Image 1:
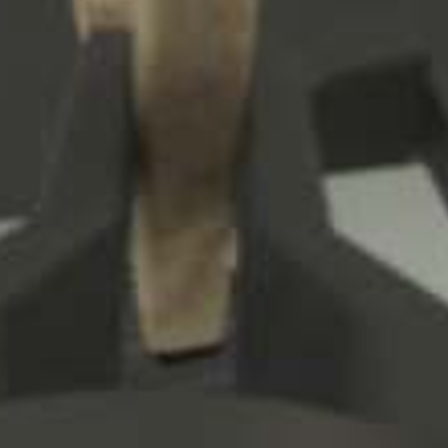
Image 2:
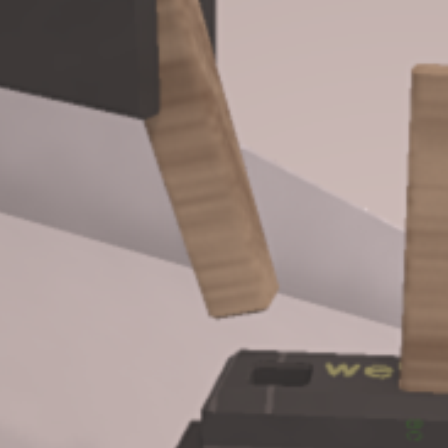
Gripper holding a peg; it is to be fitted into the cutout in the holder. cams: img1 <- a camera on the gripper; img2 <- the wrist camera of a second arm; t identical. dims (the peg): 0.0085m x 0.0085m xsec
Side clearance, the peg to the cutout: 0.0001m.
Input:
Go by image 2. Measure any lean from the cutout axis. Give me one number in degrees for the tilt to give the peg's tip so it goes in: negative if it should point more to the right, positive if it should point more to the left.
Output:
+13°

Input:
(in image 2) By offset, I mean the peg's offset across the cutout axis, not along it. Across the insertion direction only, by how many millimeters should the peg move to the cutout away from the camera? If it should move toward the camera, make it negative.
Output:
-2 mm

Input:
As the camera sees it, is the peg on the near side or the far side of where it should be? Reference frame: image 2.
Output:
the far side

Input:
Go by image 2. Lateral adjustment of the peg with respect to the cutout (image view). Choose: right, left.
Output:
Right

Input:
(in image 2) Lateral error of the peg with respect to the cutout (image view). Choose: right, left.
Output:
Left

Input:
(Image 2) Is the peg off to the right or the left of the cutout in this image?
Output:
The left
